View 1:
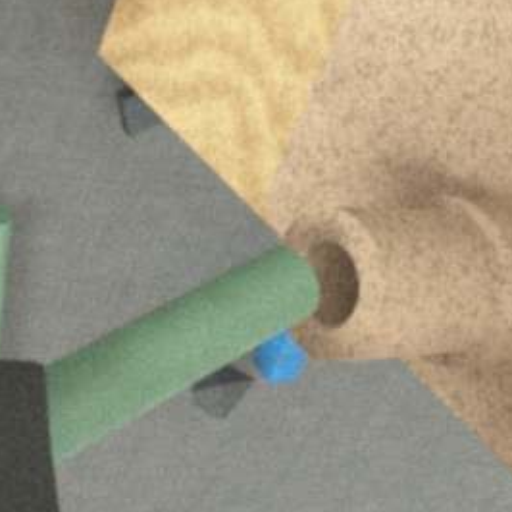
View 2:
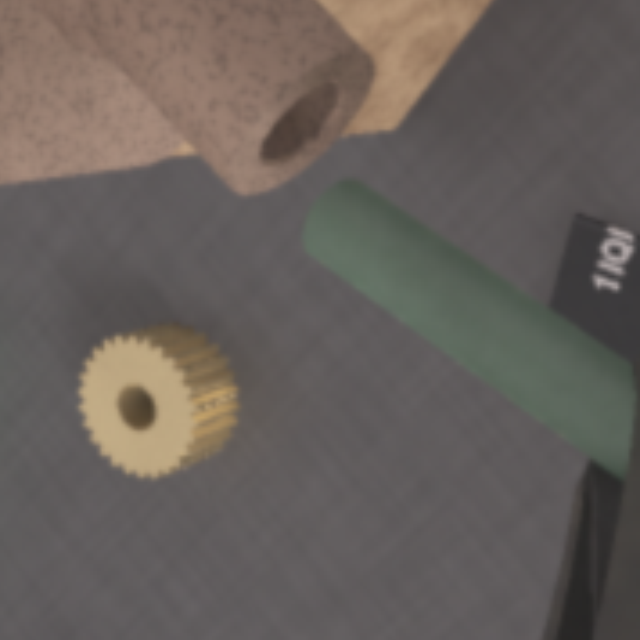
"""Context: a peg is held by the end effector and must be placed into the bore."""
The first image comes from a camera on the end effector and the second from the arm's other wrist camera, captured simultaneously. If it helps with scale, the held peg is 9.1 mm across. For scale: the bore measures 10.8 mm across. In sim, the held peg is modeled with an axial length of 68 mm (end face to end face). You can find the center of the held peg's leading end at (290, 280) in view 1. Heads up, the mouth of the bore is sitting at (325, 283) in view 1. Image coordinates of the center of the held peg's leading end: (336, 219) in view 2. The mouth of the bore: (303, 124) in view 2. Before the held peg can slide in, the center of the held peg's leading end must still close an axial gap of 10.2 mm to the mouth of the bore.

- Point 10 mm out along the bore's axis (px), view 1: (267, 285)
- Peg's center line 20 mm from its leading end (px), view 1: (166, 349)
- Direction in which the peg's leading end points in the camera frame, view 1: [0.78, -0.29, 0.55]
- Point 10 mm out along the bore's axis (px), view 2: (368, 192)
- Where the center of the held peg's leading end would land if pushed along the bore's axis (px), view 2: (270, 148)
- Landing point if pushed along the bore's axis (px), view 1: (350, 279)
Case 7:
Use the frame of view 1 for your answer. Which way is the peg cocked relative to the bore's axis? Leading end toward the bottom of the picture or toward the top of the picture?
Up
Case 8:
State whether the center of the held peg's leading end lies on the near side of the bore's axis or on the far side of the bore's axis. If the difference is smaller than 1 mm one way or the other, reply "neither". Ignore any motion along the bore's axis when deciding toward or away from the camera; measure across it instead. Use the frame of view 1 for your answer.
Near side
